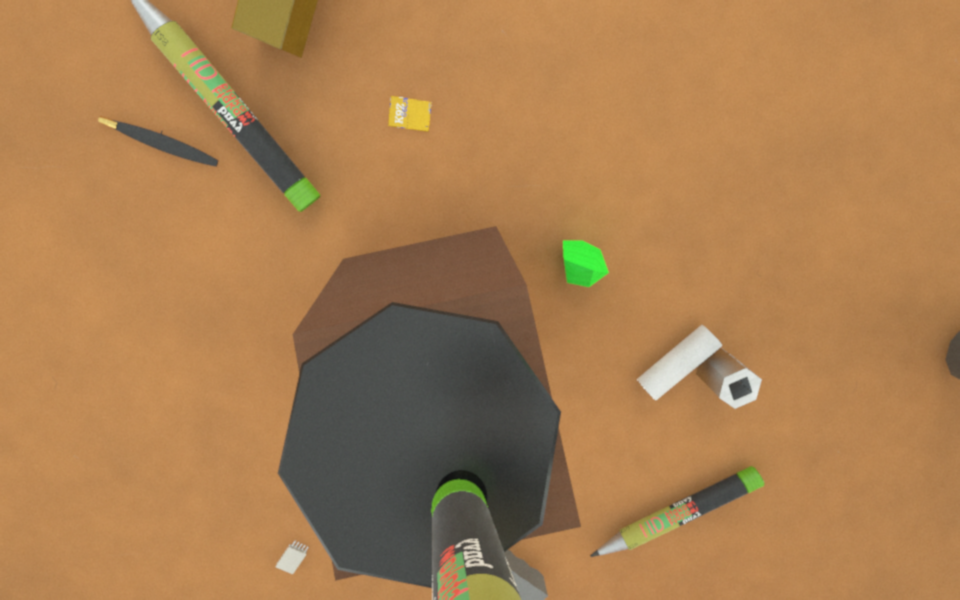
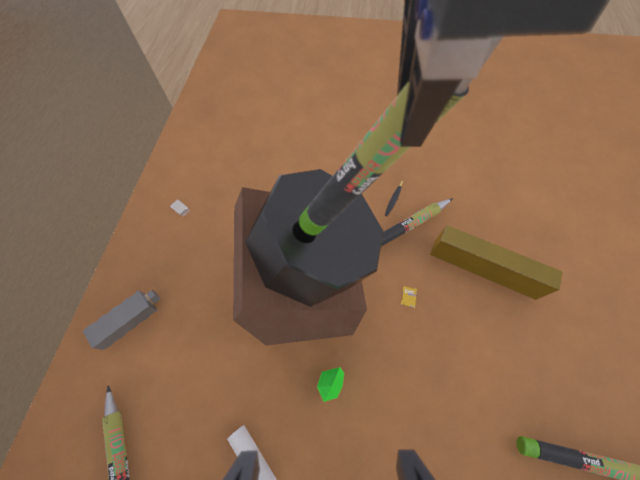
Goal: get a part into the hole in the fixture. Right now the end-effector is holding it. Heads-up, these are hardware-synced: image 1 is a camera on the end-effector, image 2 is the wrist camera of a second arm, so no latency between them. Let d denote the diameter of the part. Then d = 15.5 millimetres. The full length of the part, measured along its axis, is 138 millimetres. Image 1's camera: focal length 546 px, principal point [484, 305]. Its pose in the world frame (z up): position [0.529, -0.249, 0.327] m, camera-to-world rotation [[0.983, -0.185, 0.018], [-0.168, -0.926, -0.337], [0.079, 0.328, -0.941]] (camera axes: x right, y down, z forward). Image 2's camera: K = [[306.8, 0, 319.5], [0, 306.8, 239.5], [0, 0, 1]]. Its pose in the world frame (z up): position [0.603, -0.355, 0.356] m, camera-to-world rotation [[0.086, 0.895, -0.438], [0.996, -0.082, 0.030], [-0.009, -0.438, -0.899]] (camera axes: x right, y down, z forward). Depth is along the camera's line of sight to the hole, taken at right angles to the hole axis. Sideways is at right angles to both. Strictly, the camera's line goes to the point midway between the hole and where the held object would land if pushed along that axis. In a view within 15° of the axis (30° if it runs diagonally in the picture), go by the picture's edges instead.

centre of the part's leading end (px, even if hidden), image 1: [458, 506]
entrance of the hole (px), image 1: [461, 496]
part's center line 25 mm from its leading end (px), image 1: [463, 535]
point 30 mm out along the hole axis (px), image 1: [454, 524]
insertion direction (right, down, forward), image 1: [0.01, 0.11, 0.99]
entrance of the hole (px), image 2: [304, 231]
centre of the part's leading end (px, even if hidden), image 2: [311, 223]
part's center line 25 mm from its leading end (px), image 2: [328, 204]
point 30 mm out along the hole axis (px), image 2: [325, 206]
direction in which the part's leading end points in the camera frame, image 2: [-0.39, 0.35, 0.85]
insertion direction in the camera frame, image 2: [-0.43, 0.44, 0.79]
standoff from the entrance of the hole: 10.6 mm
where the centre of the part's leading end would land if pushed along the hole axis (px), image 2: [304, 231]
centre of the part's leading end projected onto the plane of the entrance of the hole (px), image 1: [460, 497]
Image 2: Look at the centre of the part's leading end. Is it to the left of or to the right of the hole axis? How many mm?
left, 0.3 mm
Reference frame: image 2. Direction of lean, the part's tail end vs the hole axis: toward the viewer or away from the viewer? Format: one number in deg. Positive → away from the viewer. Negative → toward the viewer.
-7
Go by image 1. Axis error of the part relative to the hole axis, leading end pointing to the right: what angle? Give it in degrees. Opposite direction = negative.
-7
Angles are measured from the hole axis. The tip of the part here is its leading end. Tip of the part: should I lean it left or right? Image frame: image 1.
Right.
